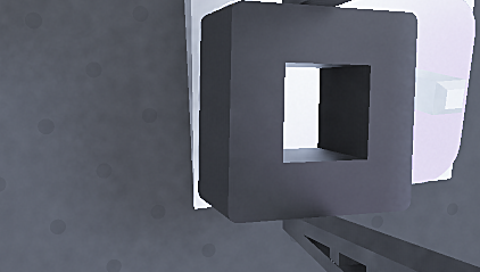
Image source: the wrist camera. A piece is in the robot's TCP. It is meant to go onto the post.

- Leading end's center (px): [282, 108]
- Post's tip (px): [454, 99]
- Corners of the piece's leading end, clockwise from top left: [200, 13], [361, 23], [355, 191], [197, 200]
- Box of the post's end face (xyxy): [445, 88, 464, 109]
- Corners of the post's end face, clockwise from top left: [447, 90], [464, 88], [461, 107], [445, 109]
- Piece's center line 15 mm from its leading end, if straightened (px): [316, 127]
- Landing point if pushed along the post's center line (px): [265, 98]
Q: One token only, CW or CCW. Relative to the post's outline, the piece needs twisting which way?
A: CCW
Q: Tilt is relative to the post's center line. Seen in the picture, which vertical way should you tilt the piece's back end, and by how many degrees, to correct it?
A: Down, 11.5°
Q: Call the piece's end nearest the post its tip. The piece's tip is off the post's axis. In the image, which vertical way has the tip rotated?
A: Down
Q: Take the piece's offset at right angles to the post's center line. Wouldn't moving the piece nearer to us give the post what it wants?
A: No
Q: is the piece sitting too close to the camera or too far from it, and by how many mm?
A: too close to the camera, 51 mm
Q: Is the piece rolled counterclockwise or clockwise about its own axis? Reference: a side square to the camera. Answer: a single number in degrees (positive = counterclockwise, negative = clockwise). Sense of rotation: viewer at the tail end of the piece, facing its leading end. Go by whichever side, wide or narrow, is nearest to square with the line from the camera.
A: 5.3
